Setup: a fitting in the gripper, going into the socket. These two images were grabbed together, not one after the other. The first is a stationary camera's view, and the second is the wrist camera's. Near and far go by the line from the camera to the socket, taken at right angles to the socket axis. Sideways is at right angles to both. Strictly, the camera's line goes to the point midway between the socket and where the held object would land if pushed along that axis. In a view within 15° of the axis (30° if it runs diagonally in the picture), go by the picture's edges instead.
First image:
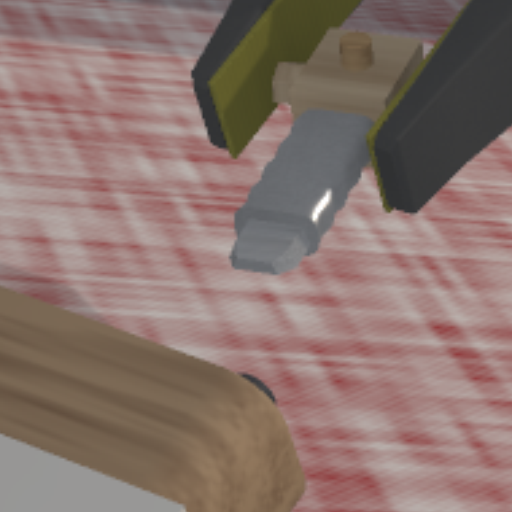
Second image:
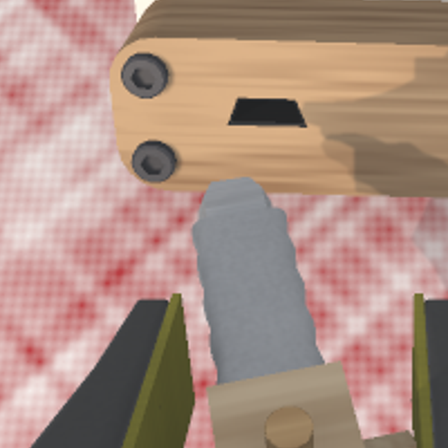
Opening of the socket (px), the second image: [266, 112]
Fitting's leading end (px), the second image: [230, 184]
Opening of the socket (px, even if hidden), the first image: [144, 388]
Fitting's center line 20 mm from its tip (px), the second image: [256, 306]
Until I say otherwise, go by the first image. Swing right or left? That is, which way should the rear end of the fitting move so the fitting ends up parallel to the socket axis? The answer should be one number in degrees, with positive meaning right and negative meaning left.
4
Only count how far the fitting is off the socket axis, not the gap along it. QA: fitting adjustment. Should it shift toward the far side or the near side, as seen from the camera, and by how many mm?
Far side, 1.7 mm
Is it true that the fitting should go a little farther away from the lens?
Yes
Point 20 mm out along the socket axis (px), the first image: [231, 276]
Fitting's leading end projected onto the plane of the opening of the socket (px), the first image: [157, 391]
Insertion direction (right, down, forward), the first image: [-0.51, 0.71, -0.49]
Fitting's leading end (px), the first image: [254, 266]
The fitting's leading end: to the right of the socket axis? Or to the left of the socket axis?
Right
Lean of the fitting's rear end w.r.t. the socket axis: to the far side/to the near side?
Far side
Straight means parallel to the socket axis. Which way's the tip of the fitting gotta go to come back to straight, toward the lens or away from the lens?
Away
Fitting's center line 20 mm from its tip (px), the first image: [307, 181]
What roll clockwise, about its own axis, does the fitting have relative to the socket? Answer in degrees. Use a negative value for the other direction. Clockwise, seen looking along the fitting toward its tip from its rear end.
-2
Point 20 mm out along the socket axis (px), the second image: [250, 179]
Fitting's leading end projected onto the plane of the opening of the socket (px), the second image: [251, 108]
